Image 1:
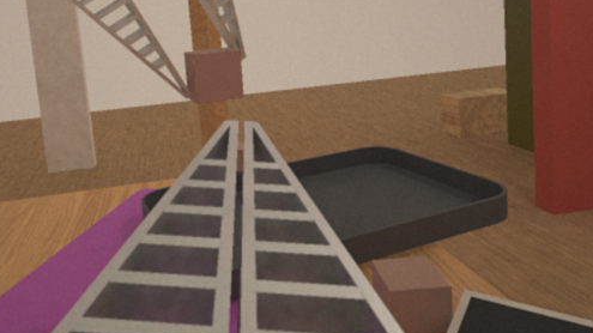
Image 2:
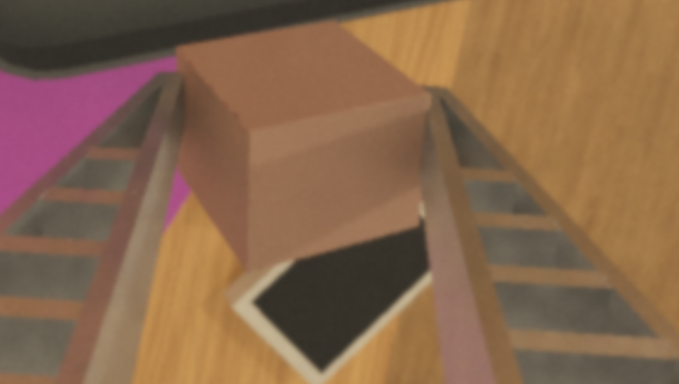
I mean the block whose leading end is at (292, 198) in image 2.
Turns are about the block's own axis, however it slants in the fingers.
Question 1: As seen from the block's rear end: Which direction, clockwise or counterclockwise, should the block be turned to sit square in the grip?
clockwise
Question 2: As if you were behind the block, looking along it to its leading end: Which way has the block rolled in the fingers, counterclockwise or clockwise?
counterclockwise
